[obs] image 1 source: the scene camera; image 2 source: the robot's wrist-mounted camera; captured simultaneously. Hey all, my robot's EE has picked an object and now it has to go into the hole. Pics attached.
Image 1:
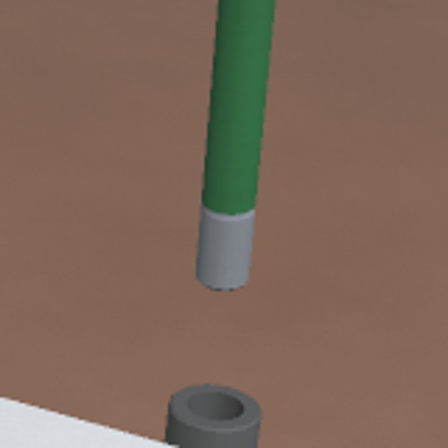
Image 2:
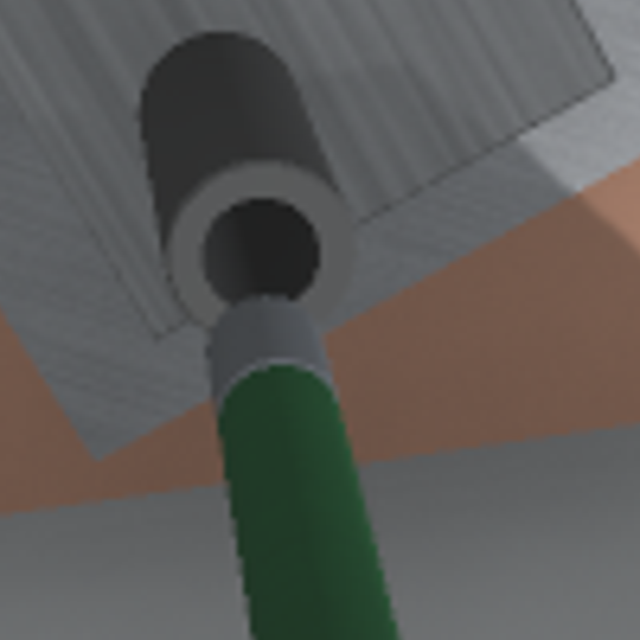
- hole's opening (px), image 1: (215, 406)
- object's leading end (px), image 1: (221, 281)
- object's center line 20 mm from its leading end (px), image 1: (232, 159)
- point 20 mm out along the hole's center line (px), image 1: (230, 287)
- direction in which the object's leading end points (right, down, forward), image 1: [-0.06, 0.81, 0.59]
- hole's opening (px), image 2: (260, 255)
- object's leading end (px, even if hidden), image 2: (263, 345)
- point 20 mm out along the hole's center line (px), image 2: (283, 335)
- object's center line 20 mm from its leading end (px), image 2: (288, 465)
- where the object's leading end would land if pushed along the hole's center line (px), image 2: (241, 262)
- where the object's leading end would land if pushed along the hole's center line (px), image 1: (205, 404)

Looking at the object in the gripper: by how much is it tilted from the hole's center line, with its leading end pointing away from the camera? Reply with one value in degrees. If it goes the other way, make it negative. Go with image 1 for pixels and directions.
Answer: 4.0

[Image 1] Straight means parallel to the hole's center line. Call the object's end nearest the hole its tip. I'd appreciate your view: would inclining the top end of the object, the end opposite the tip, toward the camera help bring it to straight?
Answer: No

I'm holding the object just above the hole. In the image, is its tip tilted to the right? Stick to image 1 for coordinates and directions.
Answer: Yes

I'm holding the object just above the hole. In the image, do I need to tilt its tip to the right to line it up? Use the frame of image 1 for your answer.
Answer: No
